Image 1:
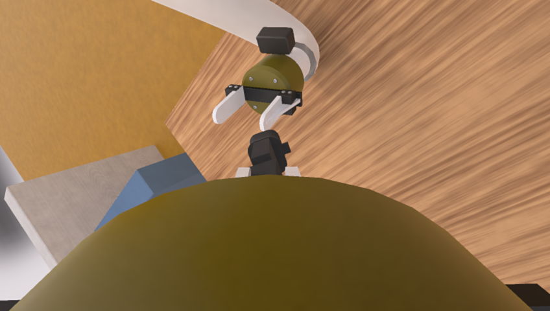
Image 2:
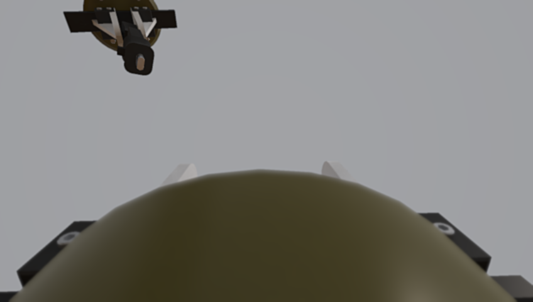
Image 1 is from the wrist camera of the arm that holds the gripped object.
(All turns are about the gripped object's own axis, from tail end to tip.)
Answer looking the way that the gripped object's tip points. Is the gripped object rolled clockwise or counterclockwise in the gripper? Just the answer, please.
counterclockwise
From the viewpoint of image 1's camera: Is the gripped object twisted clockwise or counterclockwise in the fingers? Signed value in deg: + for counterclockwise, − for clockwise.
+18.4
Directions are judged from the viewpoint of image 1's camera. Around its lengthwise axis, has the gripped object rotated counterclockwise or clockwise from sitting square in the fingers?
counterclockwise
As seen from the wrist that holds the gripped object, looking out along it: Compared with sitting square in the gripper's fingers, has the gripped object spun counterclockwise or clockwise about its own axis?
counterclockwise
